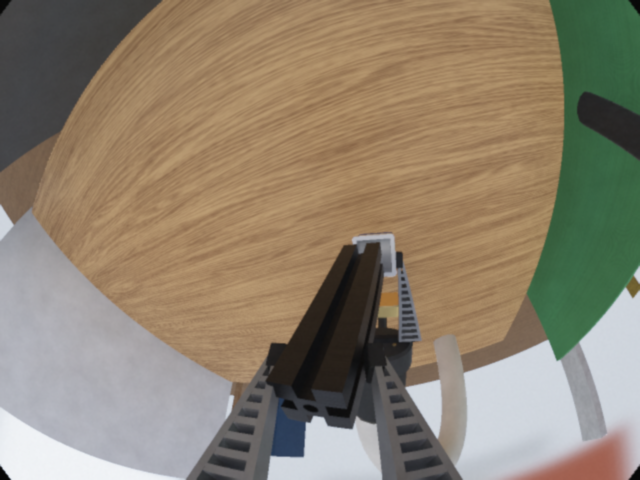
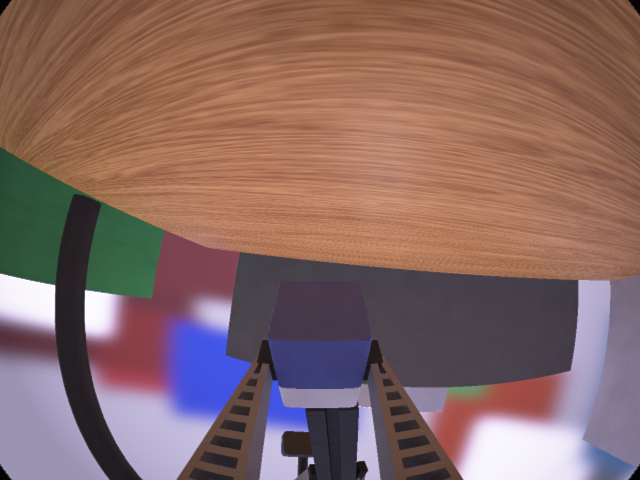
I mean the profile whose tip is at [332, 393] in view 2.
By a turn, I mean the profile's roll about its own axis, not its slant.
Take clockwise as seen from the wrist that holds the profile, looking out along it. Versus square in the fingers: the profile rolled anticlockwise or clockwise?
Anticlockwise
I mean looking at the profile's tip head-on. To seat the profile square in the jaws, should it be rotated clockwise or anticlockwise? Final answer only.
Anticlockwise
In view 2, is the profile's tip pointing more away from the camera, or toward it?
Toward
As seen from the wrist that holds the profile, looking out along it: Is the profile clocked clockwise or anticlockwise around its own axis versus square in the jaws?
Anticlockwise
